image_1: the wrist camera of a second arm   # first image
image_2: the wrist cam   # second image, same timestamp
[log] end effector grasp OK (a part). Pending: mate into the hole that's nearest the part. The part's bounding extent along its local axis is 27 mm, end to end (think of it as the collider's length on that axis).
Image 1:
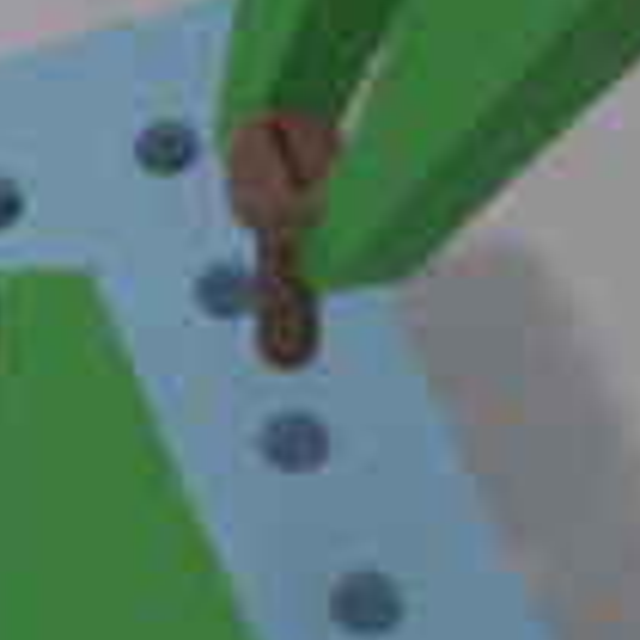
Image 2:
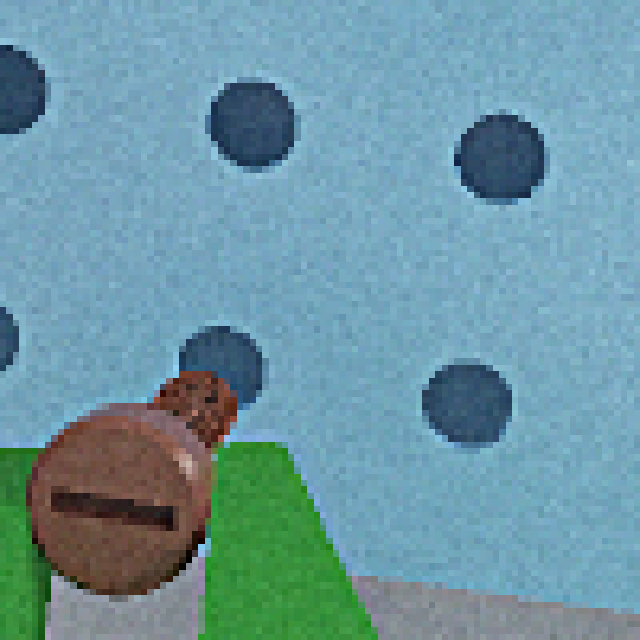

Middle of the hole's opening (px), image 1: (296,441)
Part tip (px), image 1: (287,347)
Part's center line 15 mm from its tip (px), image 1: (288,244)
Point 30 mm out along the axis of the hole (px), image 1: (279,224)
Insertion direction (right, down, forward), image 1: [0.03, 0.61, 0.79]
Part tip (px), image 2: (198,408)
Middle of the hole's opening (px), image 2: (220,372)
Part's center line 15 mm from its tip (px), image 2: (154,461)
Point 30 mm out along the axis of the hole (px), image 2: (172,464)
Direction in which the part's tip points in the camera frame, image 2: [0.10, -0.16, 0.98]
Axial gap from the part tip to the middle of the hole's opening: 13.9 mm
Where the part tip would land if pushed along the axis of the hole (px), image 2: (218,369)
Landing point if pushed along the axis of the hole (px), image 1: (295,443)

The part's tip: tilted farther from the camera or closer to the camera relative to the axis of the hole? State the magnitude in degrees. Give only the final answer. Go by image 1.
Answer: 3° farther

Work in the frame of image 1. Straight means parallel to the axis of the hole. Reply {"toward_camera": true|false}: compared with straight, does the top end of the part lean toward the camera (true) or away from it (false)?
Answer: {"toward_camera": true}

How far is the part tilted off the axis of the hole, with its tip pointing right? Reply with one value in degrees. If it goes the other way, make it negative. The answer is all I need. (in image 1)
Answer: -2

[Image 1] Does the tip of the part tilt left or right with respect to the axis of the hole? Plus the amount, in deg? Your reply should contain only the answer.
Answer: 2° left
